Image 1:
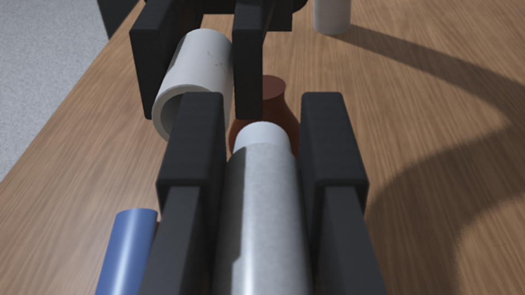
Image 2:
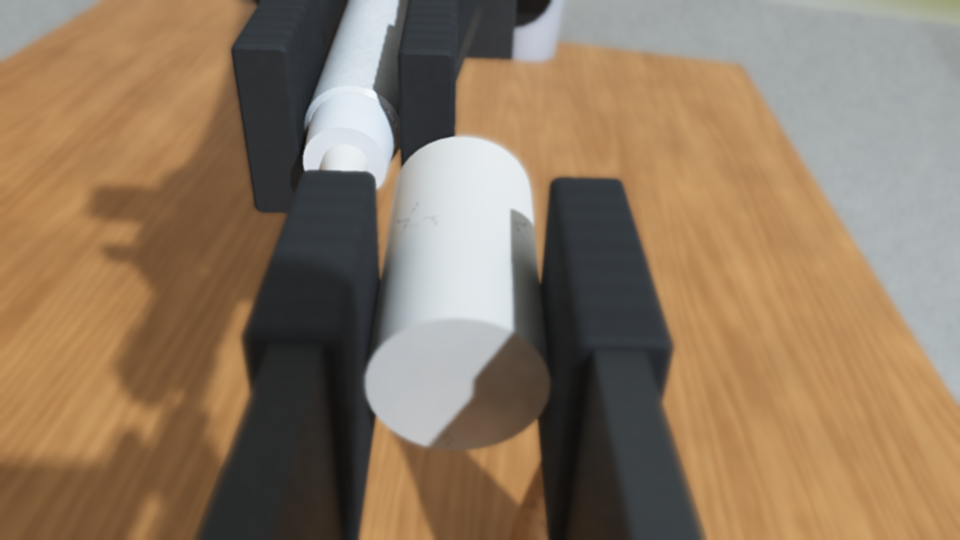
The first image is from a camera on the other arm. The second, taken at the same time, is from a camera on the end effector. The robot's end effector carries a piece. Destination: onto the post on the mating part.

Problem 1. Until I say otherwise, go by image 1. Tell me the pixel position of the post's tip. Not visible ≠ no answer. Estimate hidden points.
x=262, y=129

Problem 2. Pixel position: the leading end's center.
x=190, y=119

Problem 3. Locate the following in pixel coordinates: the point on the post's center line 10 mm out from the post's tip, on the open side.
x=262, y=104

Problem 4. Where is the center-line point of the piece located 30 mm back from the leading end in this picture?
x=205, y=59

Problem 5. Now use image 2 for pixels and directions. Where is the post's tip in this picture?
x=339, y=187

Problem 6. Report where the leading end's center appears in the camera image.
x=462, y=196

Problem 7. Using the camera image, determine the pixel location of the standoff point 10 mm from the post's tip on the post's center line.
x=326, y=235

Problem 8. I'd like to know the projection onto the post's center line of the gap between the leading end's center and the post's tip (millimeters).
2.4 mm

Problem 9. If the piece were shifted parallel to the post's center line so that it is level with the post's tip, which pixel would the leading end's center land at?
x=462, y=185

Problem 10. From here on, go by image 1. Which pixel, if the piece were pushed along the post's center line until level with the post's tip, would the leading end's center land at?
x=188, y=126

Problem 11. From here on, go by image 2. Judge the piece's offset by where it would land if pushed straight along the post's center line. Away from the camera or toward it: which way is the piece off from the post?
toward

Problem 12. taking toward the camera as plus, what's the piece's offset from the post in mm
+2.8 mm

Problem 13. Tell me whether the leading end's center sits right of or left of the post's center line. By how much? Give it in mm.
Right, 14.4 mm

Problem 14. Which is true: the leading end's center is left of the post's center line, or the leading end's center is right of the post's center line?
Right

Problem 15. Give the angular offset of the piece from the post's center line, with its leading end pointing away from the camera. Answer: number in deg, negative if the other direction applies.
0

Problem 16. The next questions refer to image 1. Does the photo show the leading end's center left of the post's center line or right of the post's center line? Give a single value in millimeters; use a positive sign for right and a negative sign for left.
-14.6

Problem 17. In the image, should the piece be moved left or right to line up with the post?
Right
